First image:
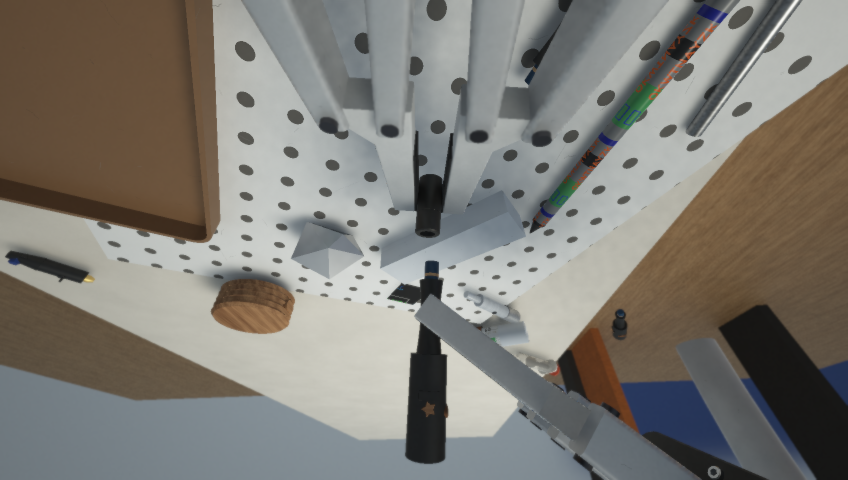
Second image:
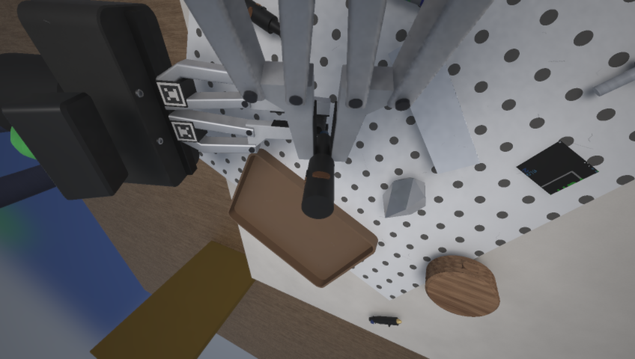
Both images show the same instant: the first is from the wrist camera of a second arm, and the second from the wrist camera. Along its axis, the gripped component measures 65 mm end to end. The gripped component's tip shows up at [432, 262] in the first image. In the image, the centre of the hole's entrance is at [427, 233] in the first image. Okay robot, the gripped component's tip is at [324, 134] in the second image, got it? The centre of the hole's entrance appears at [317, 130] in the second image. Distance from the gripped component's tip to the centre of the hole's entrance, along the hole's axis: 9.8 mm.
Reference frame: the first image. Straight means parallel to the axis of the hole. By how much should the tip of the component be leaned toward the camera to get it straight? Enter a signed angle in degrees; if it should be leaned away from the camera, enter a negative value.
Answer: -2°
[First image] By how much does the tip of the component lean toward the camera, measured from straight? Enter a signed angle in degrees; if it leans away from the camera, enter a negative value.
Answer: 2°
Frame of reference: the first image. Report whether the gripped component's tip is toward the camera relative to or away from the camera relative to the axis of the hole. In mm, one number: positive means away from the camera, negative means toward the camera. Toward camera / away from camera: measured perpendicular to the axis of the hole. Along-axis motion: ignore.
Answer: 5
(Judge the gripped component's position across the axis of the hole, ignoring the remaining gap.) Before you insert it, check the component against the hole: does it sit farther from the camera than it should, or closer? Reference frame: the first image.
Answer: Farther
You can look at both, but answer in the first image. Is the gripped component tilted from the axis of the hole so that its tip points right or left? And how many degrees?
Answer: 1 deg left
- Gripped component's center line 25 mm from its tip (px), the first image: [429, 328]
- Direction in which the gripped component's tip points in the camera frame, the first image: [0.05, -0.95, 0.31]
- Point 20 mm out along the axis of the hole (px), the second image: [314, 145]
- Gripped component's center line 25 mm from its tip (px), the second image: [322, 155]
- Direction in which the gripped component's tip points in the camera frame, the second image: [0.08, -0.60, 0.80]
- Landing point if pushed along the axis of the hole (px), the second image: [325, 127]
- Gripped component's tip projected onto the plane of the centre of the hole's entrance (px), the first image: [433, 238]
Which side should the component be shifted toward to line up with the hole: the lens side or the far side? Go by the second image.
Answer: the far side
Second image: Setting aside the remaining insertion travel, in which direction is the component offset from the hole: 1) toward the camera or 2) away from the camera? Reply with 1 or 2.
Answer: 1
